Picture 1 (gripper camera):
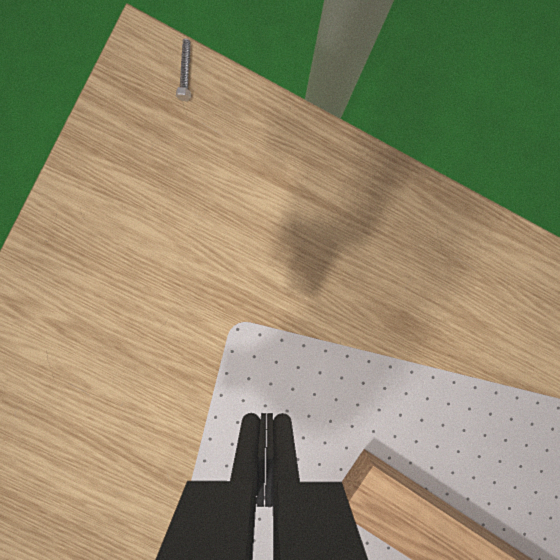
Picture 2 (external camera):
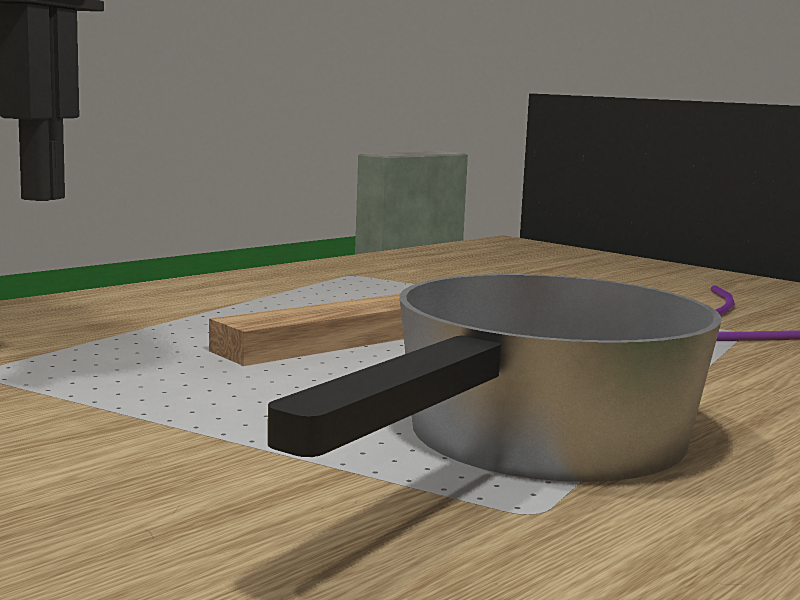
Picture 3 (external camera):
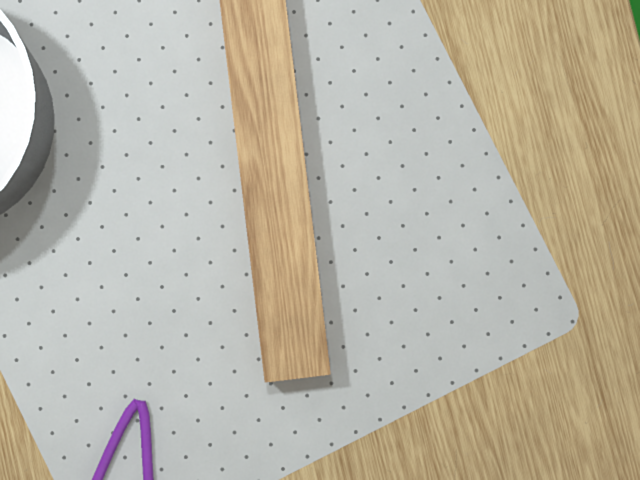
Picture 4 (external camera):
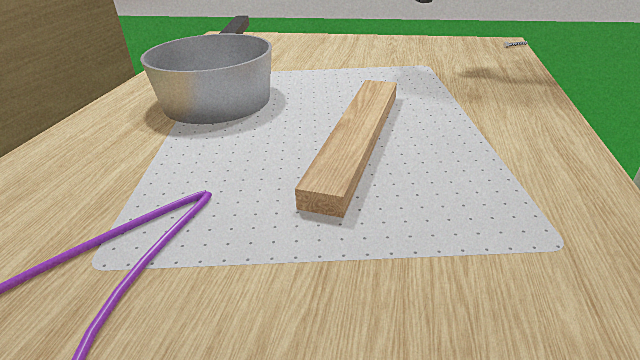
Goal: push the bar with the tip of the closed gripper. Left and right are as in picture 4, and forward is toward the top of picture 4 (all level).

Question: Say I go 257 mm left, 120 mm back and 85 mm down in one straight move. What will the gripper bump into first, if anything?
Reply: The pan
